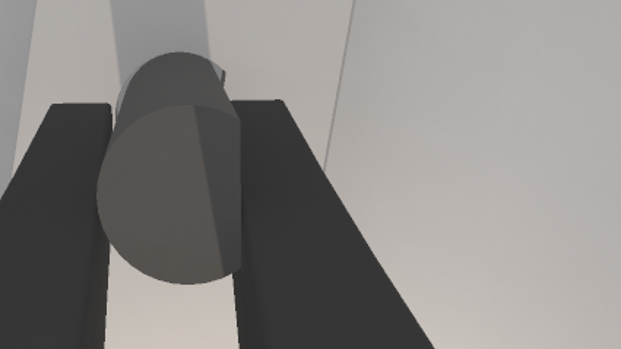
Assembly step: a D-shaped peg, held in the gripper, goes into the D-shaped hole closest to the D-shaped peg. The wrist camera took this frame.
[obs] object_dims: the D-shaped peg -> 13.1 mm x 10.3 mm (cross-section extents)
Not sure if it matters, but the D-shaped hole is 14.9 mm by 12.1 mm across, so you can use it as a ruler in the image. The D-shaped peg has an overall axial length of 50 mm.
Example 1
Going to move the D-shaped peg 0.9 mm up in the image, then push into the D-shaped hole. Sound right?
No. That move goes the wrong way. Turn the D-shaped peg 10 degrees clockwise, as seen from its rear end. Move the D-shaped peg 0.9 mm down in the image. Then push it straight in.
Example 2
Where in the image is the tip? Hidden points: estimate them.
(179, 107)
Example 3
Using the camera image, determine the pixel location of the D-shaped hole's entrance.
(179, 115)
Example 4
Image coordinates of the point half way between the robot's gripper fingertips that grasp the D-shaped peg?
(168, 137)
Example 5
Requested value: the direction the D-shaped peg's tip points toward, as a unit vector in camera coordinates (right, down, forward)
[-0.03, -0.13, 0.99]
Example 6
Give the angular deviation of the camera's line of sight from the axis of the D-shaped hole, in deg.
8 degrees
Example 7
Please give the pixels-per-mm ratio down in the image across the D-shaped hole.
8.4
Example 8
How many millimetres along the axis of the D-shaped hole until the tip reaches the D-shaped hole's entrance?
Can't tell exactly from nearly end-on: about 0 to 2 mm. A side view would help.
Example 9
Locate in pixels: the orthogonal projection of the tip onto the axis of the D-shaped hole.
(179, 115)
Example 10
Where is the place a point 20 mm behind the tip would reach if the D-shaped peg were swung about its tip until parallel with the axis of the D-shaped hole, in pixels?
(183, 133)
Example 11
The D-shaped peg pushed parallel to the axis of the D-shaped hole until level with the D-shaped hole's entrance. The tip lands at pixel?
(179, 107)
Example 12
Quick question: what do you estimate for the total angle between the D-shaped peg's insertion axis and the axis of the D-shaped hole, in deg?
1 degree
